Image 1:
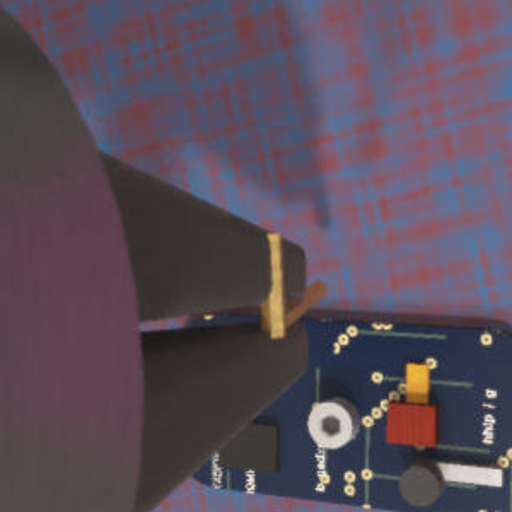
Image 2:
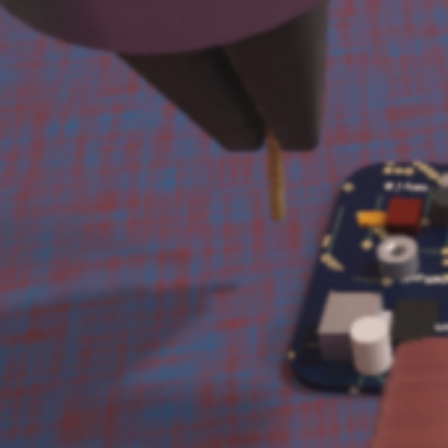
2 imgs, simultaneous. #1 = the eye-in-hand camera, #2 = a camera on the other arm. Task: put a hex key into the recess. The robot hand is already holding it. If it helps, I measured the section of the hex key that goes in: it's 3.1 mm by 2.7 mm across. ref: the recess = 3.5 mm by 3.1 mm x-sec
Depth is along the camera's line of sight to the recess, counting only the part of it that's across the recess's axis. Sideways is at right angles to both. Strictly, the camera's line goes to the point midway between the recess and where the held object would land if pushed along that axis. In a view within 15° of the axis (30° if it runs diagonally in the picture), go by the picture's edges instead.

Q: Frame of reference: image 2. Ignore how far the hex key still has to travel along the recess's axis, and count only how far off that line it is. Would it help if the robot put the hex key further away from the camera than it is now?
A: No
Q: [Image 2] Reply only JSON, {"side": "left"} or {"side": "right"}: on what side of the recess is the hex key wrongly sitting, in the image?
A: {"side": "left"}
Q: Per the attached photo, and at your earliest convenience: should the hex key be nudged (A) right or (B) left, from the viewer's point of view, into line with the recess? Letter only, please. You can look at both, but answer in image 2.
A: A
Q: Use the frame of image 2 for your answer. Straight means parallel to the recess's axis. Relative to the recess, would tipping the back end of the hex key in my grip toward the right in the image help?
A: No
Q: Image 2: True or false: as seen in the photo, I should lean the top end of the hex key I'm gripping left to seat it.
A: True
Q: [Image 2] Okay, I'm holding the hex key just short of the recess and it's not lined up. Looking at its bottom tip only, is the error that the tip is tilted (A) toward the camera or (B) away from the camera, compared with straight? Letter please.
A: A
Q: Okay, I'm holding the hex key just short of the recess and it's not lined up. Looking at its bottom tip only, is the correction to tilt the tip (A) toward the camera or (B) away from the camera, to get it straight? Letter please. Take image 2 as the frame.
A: B
